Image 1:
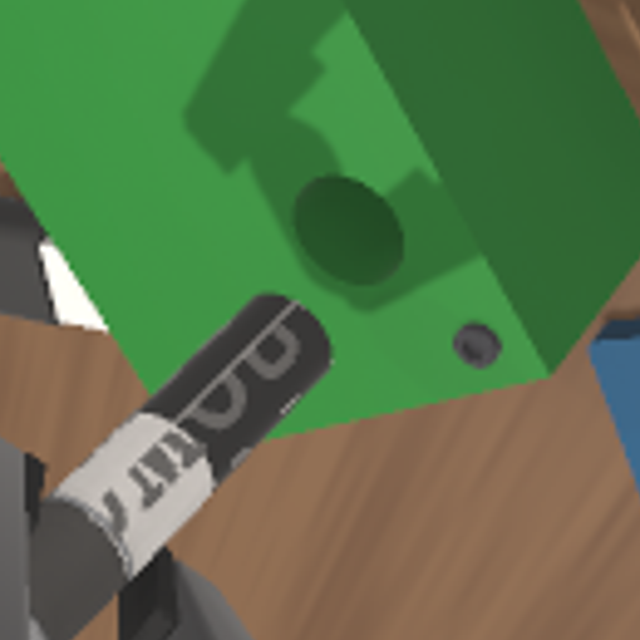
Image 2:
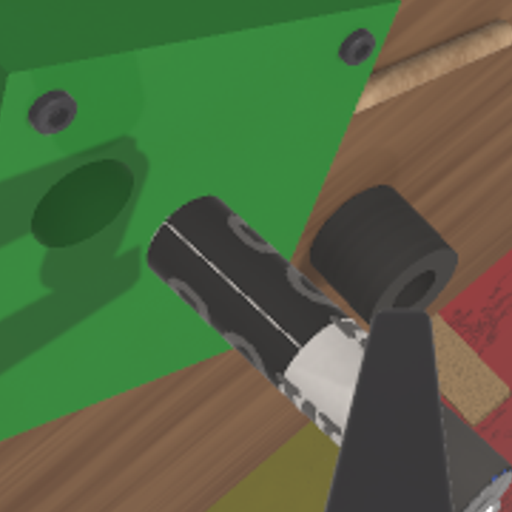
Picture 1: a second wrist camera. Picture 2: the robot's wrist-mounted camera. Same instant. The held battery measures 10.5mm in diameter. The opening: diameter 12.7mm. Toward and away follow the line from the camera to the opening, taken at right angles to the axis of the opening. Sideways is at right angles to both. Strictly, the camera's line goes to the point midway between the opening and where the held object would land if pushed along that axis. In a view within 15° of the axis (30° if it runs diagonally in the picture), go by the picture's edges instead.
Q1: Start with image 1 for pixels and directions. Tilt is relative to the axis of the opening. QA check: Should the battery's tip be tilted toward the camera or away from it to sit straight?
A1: The tip should be tilted 5° away from the camera.
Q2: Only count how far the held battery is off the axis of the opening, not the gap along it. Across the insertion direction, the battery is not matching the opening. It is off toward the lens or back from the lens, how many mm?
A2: Back from the lens, 5 mm.
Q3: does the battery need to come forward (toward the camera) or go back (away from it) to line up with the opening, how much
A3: forward, 5 mm
